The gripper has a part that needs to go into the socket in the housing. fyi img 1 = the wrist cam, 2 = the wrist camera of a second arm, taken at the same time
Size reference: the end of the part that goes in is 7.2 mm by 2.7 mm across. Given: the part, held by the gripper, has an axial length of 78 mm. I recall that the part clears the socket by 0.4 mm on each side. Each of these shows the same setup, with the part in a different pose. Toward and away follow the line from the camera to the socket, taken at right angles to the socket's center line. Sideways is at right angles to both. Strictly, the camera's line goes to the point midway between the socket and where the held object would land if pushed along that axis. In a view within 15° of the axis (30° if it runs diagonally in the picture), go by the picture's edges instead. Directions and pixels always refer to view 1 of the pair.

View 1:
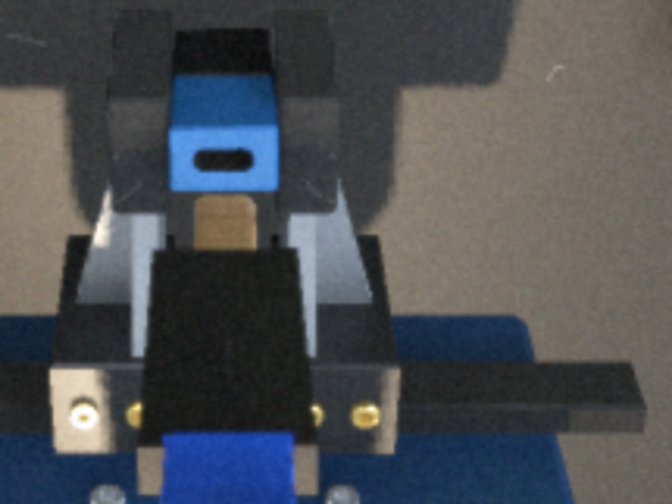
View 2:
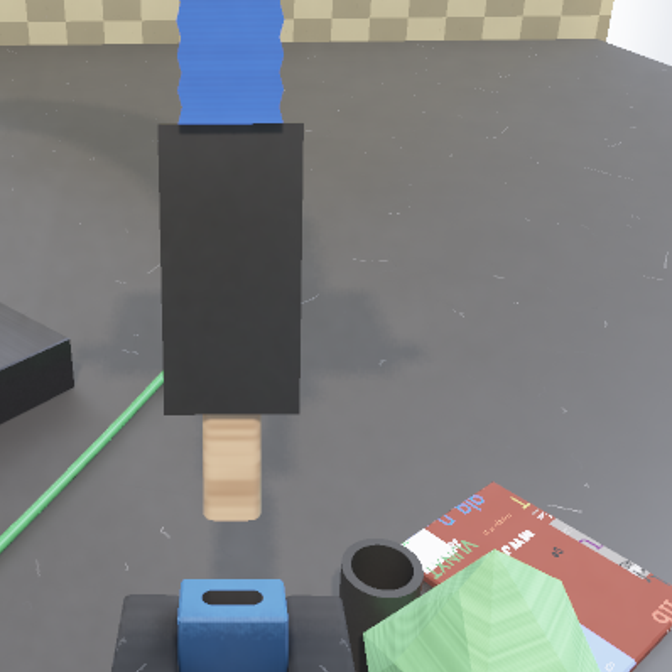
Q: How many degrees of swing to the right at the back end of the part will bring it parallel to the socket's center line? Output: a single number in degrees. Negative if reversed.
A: 0.0
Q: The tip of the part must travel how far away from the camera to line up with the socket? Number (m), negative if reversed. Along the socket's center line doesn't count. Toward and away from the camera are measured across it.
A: 0.0000
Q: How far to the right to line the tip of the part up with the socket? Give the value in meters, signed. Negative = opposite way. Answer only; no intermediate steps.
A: 0.0000
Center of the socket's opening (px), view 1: [223, 160]
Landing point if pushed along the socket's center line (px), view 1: [223, 160]
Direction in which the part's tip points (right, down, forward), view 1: [0.02, -0.36, 0.93]

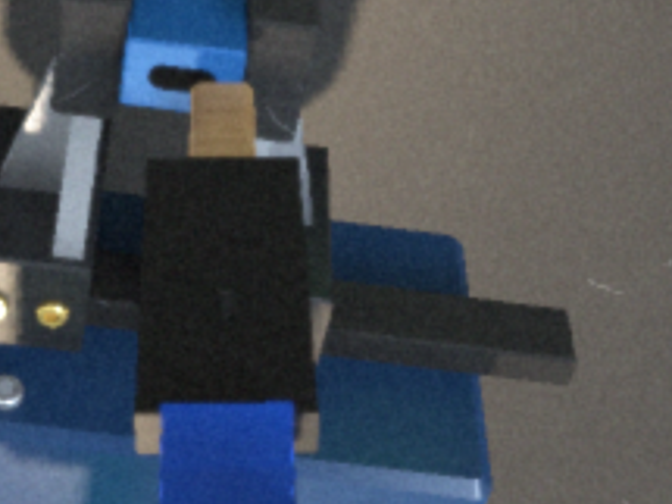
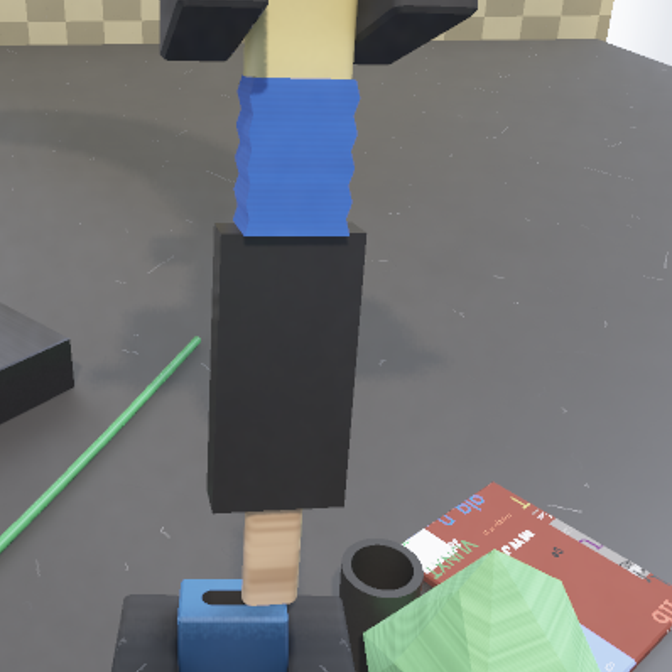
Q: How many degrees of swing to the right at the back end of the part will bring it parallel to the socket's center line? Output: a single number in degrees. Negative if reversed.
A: -1.7
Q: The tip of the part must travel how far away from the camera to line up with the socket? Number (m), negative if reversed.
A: -0.0011
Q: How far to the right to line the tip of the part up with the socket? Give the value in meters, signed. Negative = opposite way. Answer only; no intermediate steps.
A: -0.0046
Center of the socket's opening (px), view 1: [182, 79]
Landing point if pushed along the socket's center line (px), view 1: [221, 89]
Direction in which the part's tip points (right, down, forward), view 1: [0.01, -0.57, 0.82]

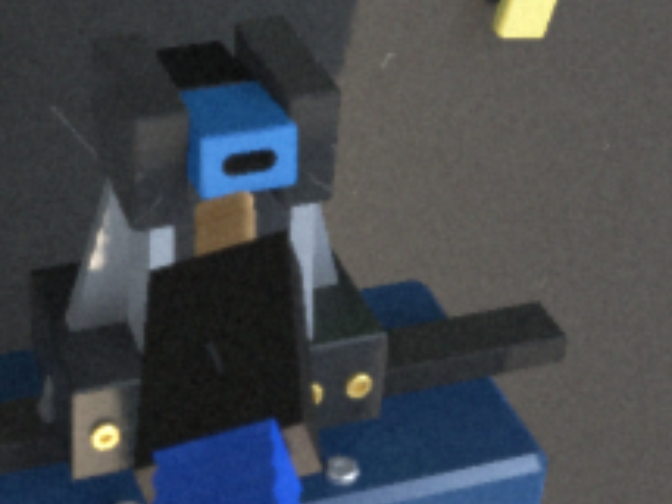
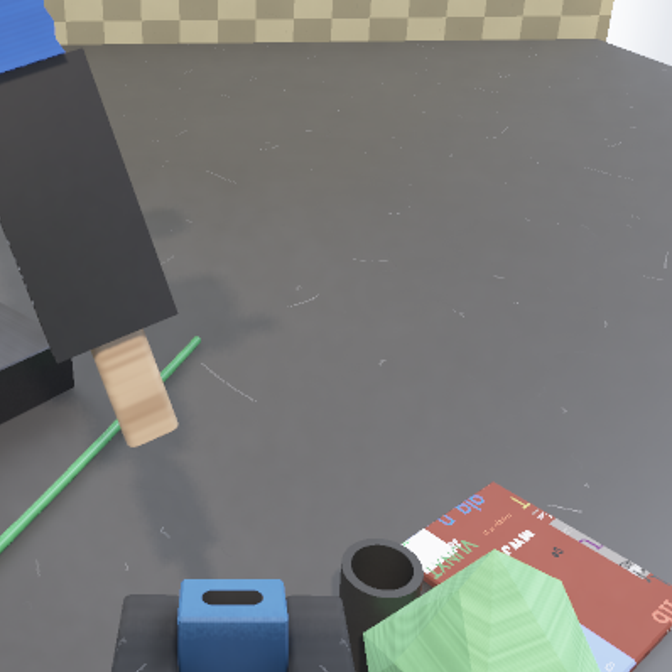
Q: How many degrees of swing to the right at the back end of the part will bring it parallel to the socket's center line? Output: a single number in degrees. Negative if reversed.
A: 15.9
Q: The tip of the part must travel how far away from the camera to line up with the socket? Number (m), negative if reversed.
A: 0.0100
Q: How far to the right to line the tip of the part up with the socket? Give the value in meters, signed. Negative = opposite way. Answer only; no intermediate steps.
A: 0.0058
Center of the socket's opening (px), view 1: [249, 162]
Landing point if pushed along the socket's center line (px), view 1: [176, 136]
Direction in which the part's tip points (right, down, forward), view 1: [0.02, -0.36, 0.93]
